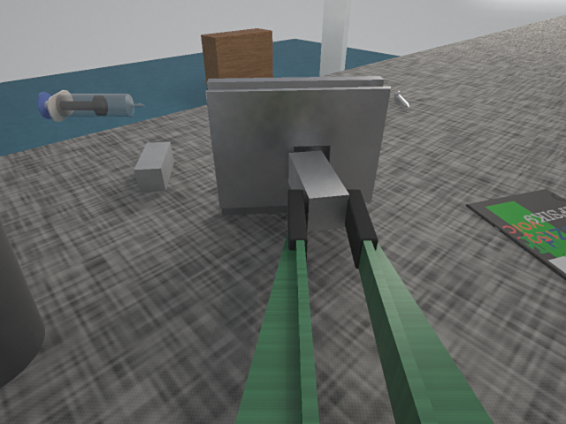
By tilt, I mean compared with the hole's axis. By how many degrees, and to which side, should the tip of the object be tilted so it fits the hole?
6° to the right
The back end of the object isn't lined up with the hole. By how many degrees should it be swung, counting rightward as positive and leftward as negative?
-6°
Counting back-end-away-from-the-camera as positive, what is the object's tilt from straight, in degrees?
2 degrees
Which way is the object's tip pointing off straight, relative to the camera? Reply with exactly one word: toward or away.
toward
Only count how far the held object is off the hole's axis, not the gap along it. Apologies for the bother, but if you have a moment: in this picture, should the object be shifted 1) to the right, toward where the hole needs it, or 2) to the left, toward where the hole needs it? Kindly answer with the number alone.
1
